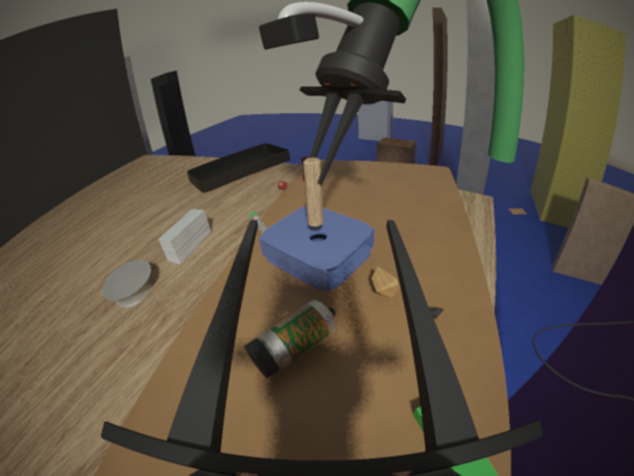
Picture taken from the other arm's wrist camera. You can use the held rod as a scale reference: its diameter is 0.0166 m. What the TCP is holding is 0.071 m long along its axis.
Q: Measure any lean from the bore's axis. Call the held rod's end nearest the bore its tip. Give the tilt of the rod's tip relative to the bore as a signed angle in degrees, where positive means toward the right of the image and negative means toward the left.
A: -2.0°
